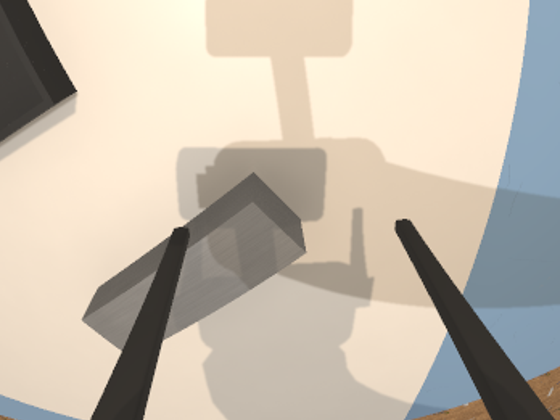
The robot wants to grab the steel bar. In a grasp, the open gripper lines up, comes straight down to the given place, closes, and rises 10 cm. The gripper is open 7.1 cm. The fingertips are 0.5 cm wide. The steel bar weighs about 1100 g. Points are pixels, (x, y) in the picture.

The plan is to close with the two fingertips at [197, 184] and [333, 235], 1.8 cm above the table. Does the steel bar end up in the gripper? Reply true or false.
false
